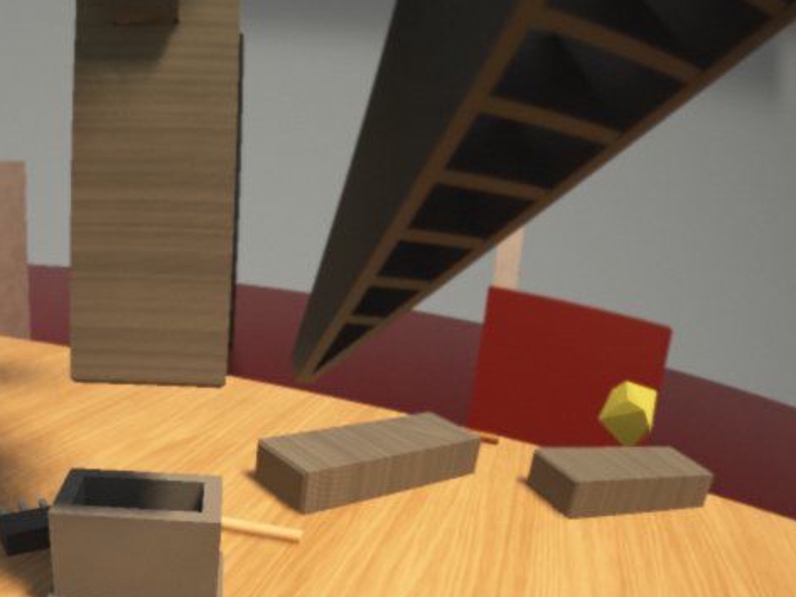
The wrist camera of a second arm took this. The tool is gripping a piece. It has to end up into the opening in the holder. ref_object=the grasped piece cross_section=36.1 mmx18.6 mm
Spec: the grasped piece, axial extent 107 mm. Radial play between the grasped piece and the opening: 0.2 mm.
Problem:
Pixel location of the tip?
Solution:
(150, 377)
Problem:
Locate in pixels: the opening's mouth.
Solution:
(140, 493)
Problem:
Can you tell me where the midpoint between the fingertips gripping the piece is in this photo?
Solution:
(148, 33)
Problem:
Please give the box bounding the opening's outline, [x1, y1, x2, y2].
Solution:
[71, 475, 204, 512]
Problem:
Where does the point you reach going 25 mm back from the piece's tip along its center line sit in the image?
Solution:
(152, 275)
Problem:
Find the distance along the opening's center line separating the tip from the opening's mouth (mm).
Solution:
39.0
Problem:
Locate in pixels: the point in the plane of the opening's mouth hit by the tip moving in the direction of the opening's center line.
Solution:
(148, 517)
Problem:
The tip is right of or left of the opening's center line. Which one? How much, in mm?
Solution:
2.4 mm right
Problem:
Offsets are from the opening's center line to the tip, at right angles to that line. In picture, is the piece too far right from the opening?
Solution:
Yes
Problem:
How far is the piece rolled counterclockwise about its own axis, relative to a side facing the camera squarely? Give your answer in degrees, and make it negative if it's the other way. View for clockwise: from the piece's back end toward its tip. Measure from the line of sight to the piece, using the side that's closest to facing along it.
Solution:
-4
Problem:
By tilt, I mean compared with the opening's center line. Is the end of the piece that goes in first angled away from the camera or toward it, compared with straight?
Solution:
toward
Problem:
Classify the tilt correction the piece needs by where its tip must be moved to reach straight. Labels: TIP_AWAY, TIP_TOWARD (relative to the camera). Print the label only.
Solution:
TIP_AWAY
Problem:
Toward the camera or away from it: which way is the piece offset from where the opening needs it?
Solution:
Toward
